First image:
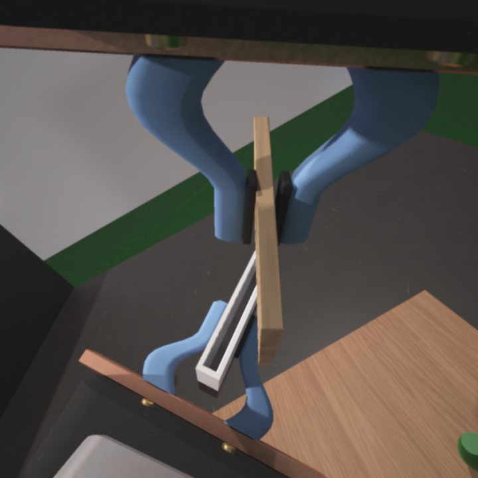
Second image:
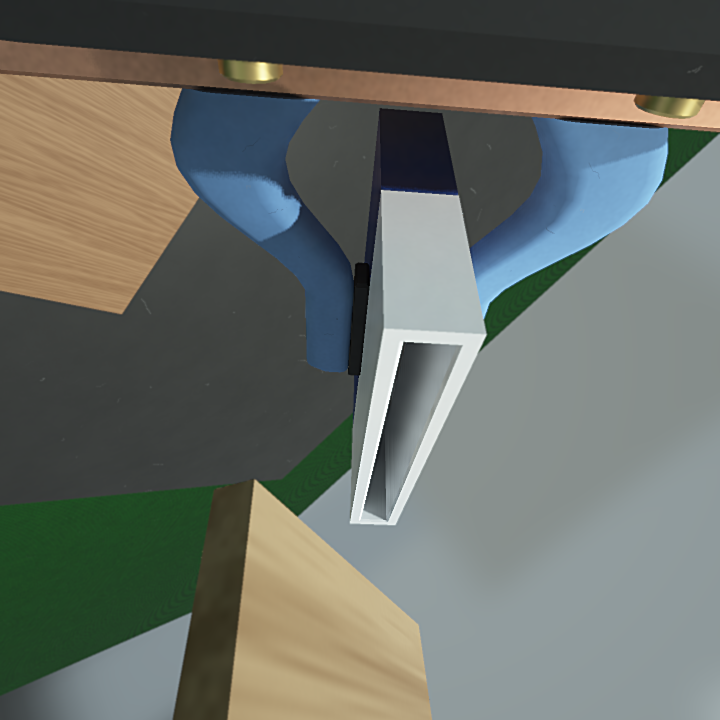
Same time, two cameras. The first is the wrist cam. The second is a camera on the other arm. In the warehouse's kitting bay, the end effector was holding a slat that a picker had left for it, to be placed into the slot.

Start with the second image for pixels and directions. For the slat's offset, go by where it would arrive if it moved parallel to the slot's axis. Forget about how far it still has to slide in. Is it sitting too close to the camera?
No

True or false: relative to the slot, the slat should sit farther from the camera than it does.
False

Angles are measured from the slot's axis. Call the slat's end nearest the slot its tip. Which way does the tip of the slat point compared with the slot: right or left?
Left

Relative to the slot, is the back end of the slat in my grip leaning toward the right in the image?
Yes

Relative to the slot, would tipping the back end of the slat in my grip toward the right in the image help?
No

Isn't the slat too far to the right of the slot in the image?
No

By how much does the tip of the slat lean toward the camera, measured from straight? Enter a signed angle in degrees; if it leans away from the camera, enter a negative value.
-8°

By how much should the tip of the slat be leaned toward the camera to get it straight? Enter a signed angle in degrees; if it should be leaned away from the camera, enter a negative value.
8°
